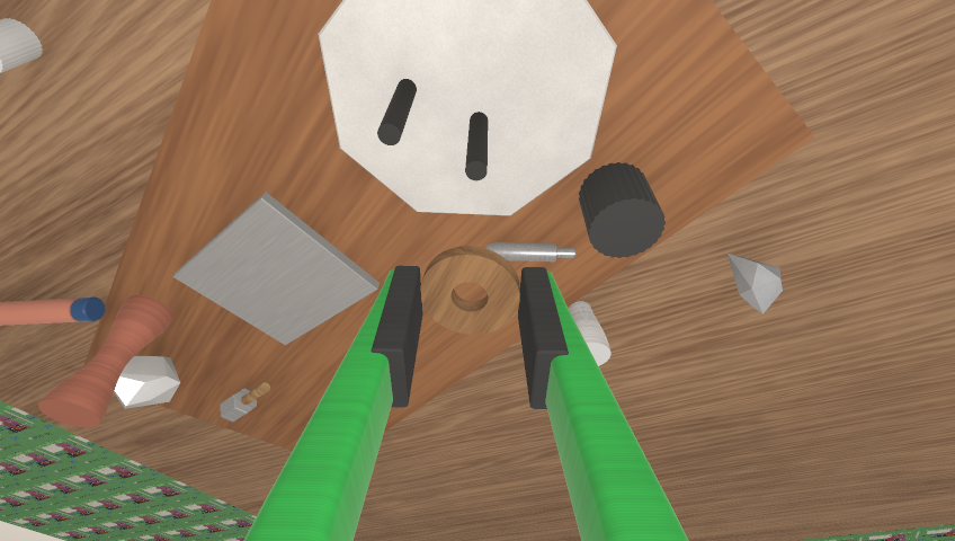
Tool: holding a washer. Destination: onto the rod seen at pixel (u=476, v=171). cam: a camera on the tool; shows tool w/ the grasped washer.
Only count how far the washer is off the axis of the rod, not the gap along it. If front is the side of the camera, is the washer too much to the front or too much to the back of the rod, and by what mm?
Too much to the back, 16.4 mm.

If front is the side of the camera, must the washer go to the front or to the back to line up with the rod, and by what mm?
To the front, 16.4 mm.

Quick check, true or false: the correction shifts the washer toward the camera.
True

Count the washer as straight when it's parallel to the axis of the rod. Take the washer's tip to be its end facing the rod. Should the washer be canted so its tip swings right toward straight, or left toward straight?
Left

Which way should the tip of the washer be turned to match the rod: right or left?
Left

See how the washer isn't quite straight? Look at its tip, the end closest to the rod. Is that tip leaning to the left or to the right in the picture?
Right

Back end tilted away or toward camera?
toward
